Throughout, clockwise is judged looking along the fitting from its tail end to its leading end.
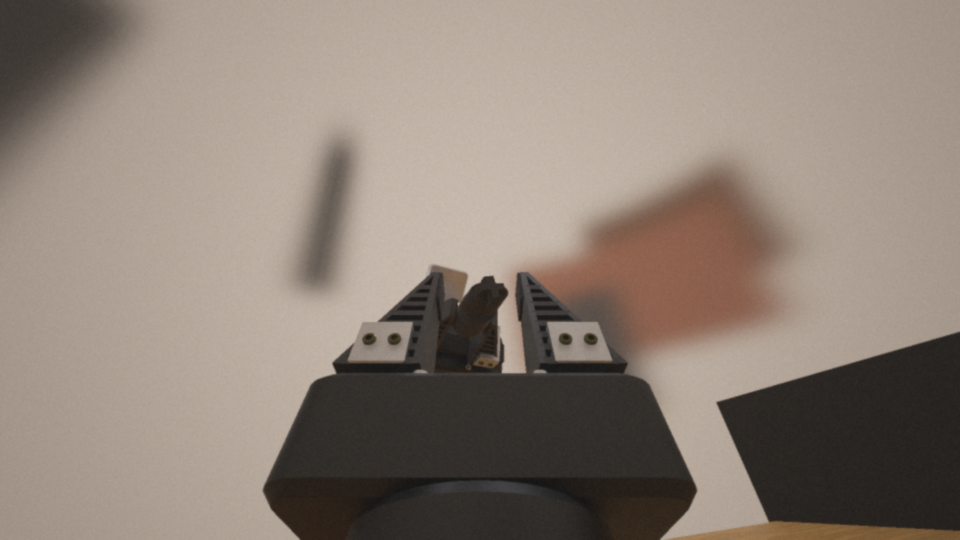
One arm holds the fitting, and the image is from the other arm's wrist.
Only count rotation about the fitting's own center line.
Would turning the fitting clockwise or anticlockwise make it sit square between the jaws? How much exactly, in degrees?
17° anticlockwise
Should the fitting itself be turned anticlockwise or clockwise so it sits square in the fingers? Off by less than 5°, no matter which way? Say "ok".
anticlockwise
